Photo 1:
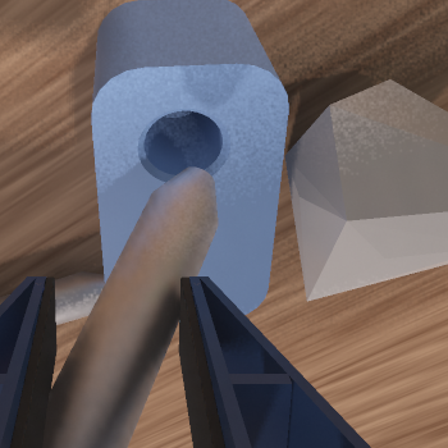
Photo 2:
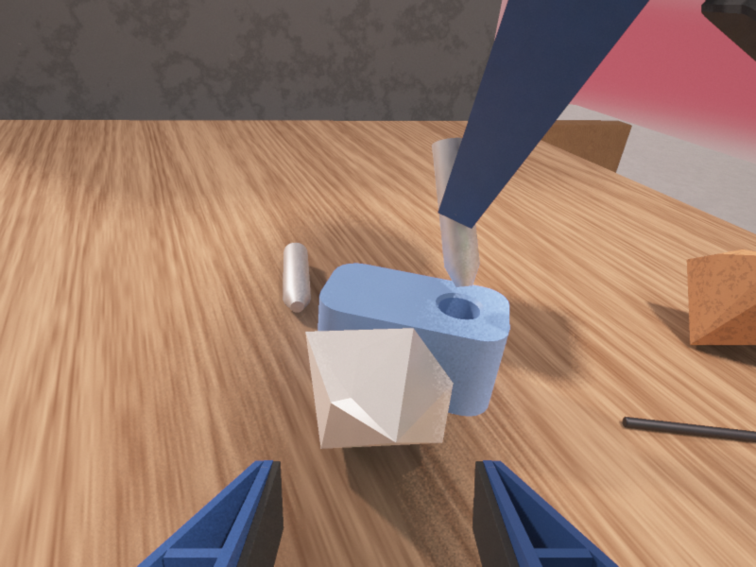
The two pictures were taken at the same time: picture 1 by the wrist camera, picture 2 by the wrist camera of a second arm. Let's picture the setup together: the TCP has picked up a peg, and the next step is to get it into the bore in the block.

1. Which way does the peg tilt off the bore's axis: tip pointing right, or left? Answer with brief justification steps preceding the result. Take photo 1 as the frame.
Tip at (199, 177)
30 mm back along its center line: (135, 315)
If it were straight, that would be at (223, 300)
The difference has a component of 92.6 px left
At about 6.2 px/mm, that's 92.6 / 6.2 = 14.9 mm
Its back end leans asin(14.9 / 30) = 30° that way, so its tip points right
Final answer: Right
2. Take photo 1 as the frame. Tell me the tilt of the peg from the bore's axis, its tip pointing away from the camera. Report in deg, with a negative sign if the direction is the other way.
-14
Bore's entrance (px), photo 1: (184, 148)
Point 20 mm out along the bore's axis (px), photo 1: (195, 211)
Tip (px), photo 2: (464, 286)
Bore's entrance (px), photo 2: (459, 305)
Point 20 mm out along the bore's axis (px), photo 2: (469, 262)
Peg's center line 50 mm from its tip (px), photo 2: (451, 159)
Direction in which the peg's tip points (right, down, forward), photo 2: [0.10, 0.99, -0.01]
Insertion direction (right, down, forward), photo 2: [-0.10, 0.86, 0.50]
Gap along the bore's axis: 10.2 mm
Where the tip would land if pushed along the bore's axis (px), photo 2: (459, 308)
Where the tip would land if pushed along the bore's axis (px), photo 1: (193, 147)
